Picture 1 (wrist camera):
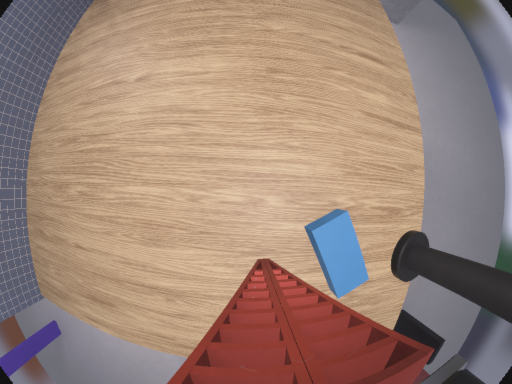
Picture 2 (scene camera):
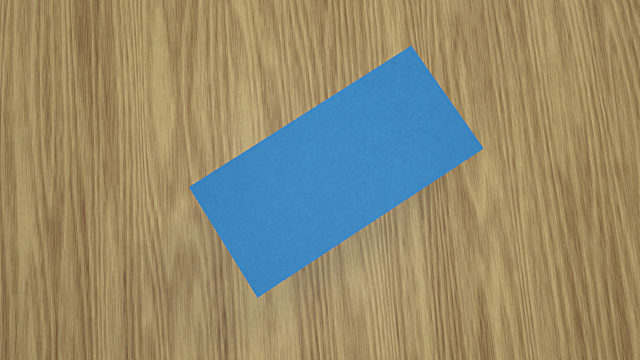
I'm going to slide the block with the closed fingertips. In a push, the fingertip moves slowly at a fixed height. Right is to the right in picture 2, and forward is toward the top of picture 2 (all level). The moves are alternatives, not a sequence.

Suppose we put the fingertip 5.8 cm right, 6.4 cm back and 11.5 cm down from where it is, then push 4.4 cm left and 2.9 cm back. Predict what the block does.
It slides along with almost no turn.

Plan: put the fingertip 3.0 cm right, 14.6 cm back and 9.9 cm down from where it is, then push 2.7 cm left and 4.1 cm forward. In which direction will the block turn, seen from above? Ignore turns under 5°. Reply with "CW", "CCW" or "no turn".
CCW

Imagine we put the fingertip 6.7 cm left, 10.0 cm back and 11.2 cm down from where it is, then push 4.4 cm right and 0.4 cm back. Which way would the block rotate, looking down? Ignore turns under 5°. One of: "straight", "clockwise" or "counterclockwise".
straight

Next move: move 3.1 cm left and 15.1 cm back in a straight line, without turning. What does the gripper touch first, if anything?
Nothing

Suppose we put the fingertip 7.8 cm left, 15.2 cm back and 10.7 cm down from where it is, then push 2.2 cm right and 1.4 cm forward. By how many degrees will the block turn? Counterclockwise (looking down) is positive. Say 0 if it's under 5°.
0

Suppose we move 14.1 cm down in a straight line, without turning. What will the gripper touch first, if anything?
The table
